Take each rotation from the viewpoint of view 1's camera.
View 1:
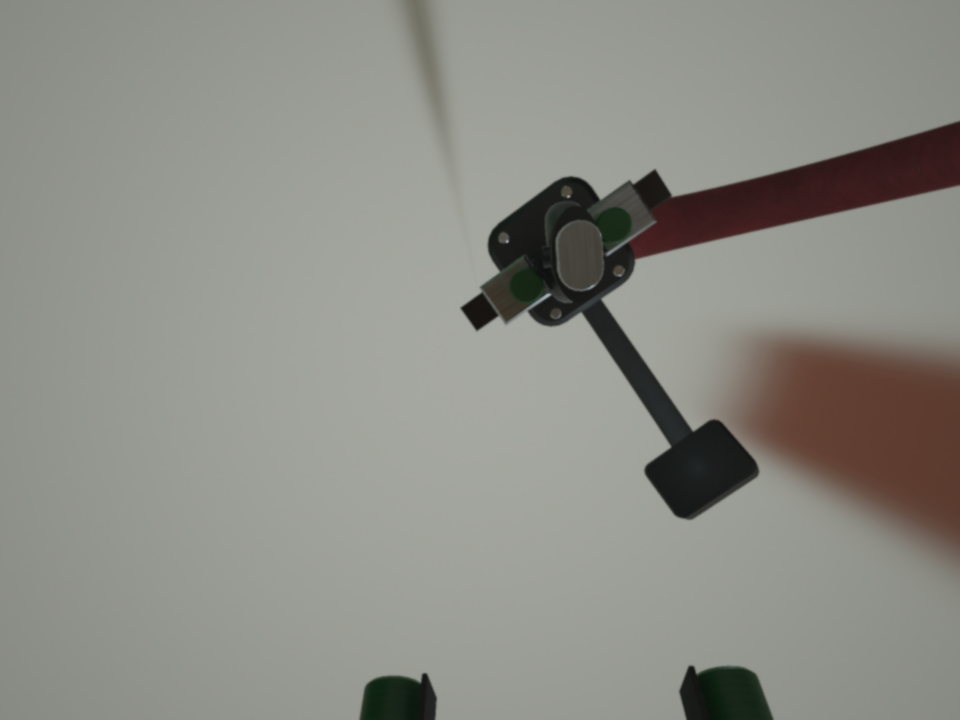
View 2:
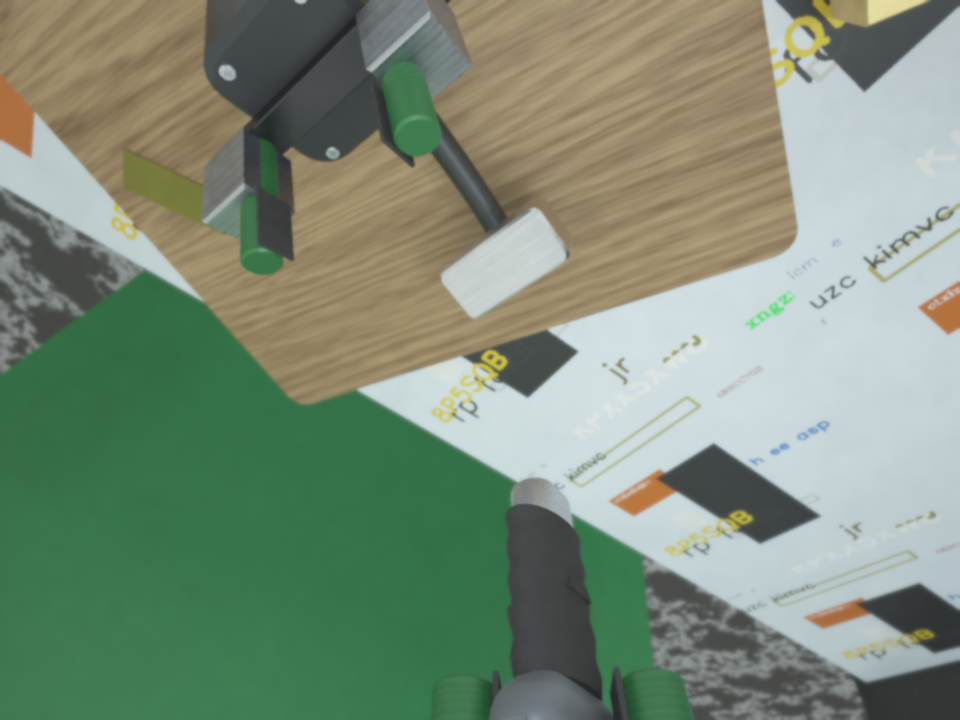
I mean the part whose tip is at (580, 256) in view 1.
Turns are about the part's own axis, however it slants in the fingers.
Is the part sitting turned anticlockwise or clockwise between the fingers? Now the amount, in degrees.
Clockwise, 29.5°
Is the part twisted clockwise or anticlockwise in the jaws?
Clockwise
